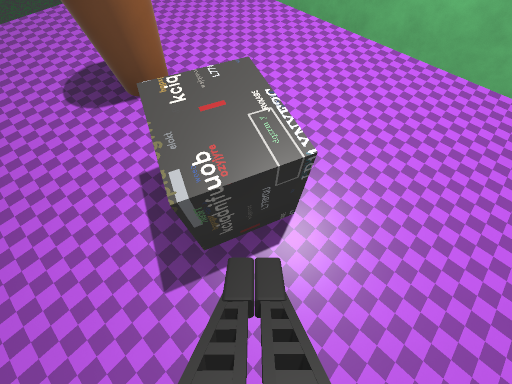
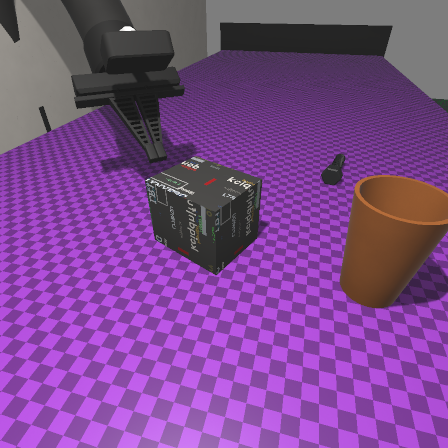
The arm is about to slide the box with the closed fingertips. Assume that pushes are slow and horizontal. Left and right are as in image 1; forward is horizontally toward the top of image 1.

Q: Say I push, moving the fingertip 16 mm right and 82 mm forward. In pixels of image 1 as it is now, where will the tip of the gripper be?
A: [281, 119]

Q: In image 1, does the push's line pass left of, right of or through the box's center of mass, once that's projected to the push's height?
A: Right of it

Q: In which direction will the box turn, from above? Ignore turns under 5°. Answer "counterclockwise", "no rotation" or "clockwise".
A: counterclockwise
